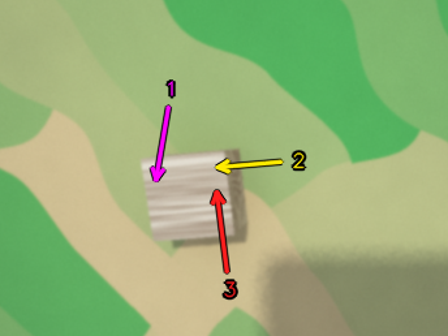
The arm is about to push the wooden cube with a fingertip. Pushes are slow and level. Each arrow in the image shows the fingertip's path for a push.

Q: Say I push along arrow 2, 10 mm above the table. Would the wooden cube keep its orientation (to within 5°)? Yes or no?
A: No
